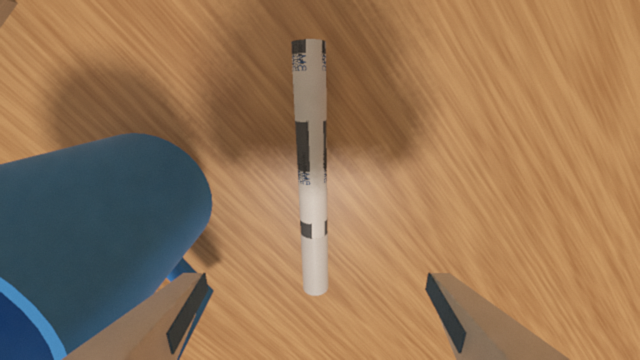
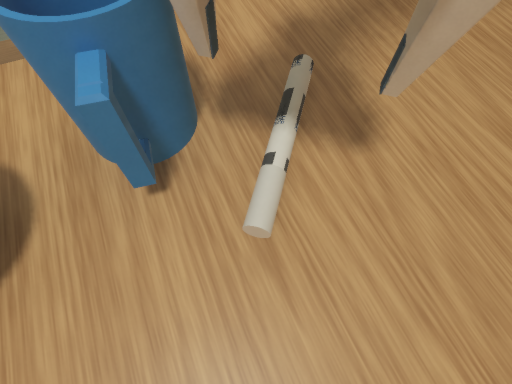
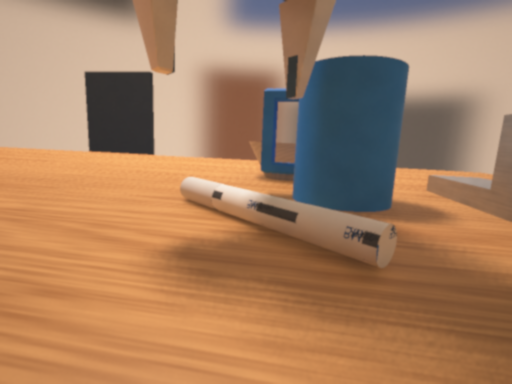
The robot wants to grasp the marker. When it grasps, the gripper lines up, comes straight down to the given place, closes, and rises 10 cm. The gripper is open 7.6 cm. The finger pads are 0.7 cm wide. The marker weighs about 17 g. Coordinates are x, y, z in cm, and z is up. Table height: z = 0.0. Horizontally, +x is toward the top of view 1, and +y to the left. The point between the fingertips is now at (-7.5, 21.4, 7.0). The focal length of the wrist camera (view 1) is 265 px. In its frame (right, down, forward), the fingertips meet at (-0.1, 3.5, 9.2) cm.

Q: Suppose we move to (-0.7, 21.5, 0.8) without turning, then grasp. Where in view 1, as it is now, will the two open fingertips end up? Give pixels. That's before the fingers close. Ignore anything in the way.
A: (236, 76) and (393, 77)

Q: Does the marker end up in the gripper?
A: Yes.
